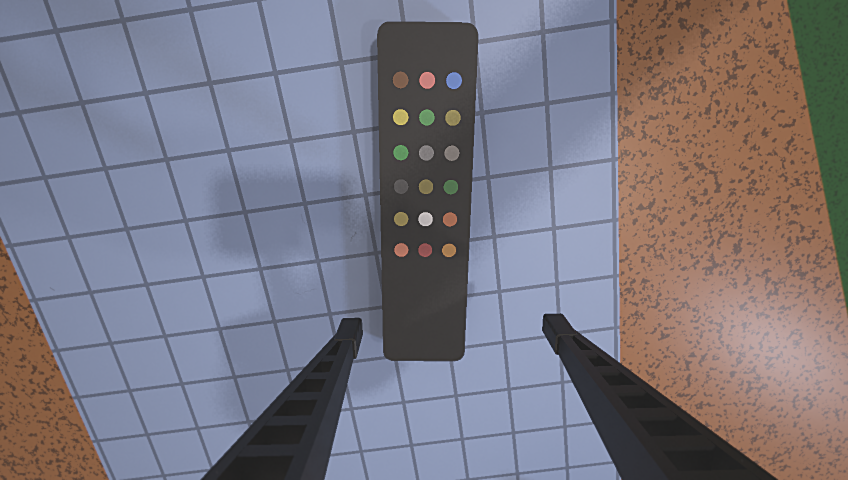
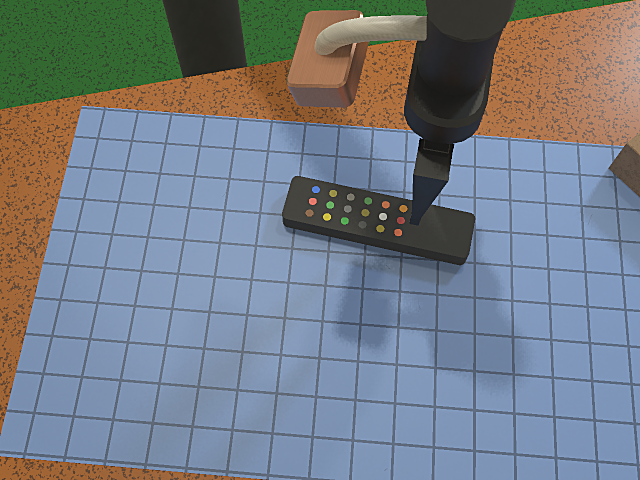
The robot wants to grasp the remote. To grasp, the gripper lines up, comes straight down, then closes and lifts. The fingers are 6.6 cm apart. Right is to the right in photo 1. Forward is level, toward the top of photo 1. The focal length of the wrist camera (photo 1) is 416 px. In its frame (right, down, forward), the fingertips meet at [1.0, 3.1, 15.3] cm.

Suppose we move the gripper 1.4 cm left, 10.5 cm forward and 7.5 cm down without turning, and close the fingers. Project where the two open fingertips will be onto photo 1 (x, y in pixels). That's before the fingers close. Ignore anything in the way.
[345, 48] and [485, 45]

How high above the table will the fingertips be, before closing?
0.5 cm

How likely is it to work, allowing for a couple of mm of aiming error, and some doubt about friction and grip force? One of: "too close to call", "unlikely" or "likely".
likely
